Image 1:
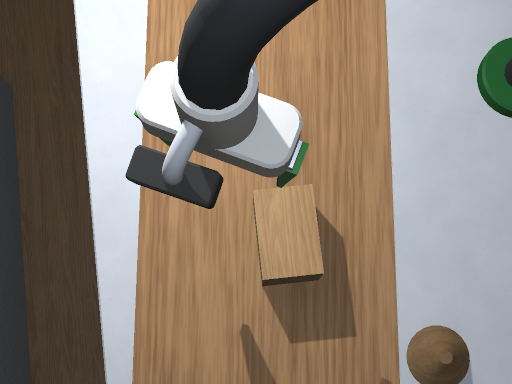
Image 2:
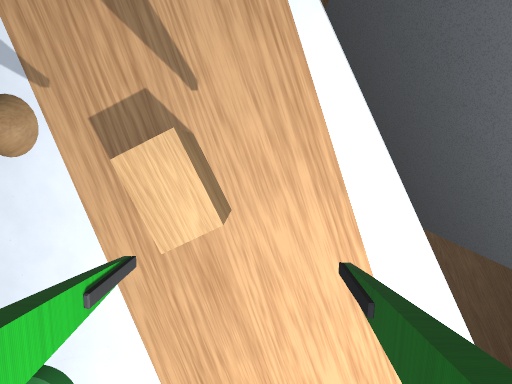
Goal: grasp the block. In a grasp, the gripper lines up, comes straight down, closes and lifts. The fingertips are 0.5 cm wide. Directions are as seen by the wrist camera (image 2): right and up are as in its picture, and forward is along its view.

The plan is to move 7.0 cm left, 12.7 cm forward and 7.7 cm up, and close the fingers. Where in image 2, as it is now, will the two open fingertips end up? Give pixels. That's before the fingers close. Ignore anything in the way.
(121, 143) and (221, 146)

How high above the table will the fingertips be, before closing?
3.2 cm

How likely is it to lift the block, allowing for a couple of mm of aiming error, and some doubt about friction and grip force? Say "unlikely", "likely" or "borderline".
unlikely
